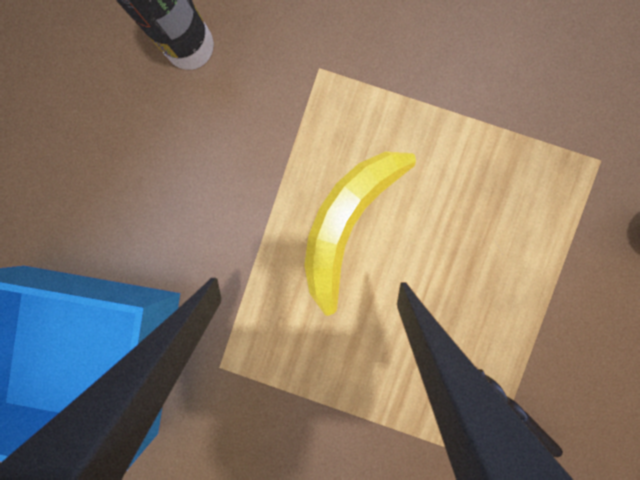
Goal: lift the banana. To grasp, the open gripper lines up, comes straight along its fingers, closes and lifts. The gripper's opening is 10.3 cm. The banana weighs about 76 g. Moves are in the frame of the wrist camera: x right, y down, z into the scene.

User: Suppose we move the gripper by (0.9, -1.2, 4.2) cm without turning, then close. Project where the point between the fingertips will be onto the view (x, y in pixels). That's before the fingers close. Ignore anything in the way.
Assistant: (323, 263)

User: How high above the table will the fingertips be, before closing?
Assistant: 3.7 cm

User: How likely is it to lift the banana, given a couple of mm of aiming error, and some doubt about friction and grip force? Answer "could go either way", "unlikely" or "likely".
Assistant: unlikely
